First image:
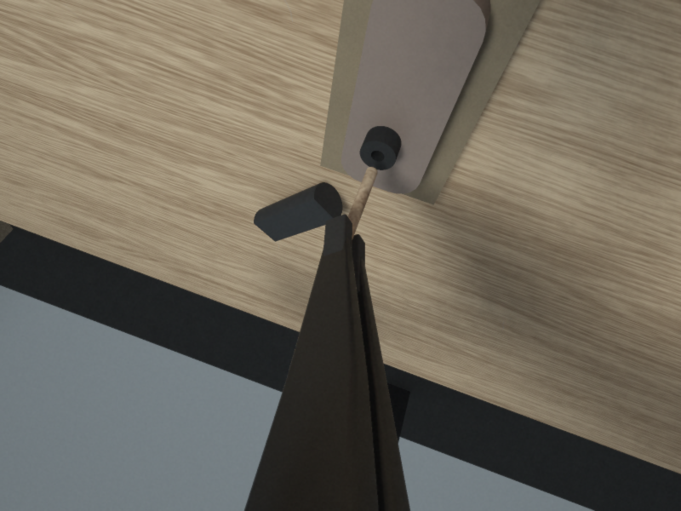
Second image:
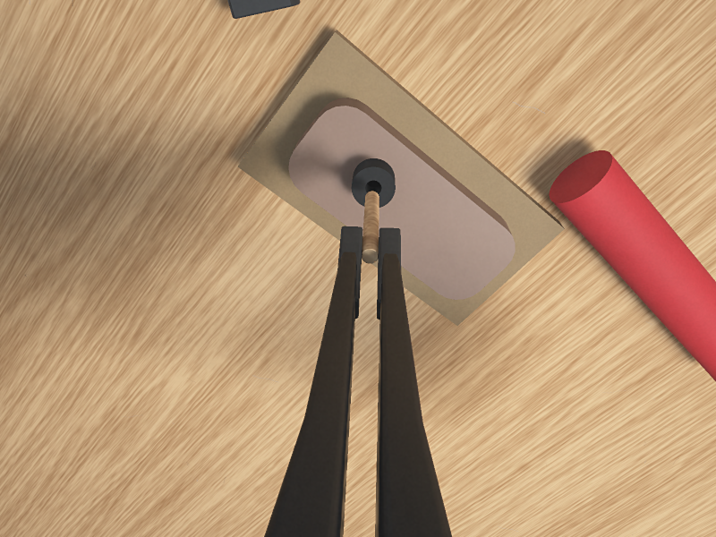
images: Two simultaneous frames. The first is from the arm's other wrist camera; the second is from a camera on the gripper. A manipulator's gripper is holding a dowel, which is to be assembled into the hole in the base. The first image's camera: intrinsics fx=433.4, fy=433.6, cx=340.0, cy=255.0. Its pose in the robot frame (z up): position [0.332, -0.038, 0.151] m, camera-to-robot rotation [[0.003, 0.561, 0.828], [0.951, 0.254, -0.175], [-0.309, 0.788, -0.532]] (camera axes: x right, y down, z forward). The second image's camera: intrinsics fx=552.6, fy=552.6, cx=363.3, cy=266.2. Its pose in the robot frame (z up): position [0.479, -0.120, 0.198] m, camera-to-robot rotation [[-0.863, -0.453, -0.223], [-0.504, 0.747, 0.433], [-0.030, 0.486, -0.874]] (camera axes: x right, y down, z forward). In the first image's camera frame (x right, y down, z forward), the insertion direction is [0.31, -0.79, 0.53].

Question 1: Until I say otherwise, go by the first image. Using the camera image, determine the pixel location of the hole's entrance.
(377, 156)

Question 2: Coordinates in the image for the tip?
(372, 171)

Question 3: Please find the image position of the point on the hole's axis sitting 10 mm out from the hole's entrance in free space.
(370, 173)

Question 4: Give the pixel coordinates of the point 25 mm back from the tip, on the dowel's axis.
(352, 220)

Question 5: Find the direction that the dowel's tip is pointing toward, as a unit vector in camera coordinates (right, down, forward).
[0.31, -0.79, 0.54]

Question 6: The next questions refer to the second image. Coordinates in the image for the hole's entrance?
(373, 188)

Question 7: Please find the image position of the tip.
(372, 197)

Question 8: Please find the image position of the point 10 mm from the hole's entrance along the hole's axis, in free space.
(372, 199)

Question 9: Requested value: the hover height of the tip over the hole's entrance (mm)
8.1 mm

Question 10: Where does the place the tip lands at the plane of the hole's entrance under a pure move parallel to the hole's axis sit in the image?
(372, 188)

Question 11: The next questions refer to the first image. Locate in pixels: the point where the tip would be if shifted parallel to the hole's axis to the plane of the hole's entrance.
(377, 156)

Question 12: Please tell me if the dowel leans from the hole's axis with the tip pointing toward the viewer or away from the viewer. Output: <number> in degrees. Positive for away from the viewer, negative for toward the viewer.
0
